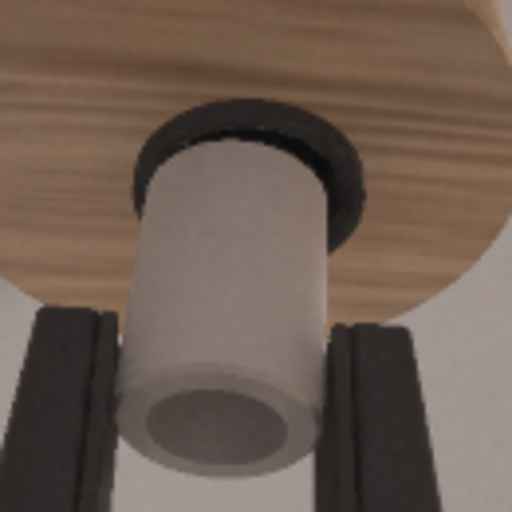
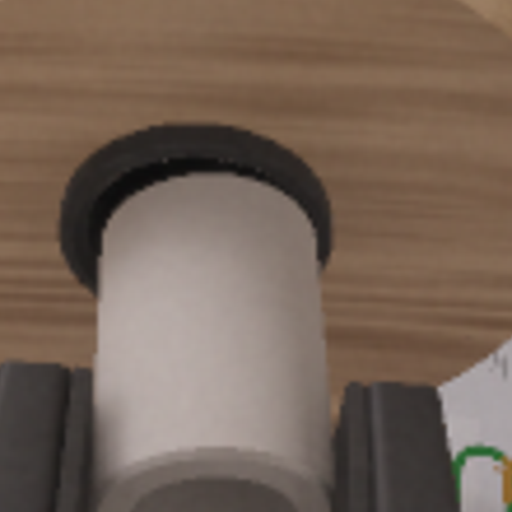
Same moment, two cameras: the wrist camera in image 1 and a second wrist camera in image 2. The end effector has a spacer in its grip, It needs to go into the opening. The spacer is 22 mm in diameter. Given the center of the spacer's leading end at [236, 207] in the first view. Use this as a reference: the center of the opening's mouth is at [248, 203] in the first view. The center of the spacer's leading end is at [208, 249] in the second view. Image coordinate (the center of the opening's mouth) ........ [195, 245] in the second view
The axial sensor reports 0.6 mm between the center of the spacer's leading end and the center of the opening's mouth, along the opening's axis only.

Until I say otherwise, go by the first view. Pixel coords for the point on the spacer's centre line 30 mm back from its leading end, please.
[217, 417]

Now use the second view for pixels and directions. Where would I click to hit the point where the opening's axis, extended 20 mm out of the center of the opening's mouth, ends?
[189, 403]

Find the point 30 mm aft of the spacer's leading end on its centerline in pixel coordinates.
[213, 504]

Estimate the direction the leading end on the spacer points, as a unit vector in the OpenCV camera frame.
[0.00, -0.84, 0.55]

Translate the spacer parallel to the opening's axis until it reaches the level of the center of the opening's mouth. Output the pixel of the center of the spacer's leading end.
[208, 244]

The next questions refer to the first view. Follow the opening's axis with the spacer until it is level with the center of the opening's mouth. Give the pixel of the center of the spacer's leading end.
[236, 203]

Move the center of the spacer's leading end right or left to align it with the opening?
Right

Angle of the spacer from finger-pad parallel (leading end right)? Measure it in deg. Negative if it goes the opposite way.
3

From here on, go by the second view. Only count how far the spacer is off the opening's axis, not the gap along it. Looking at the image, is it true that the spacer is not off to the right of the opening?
No

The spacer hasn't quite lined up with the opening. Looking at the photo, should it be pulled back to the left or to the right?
It should be pulled back to the left.

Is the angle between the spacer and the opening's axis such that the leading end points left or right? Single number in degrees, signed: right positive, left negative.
-2
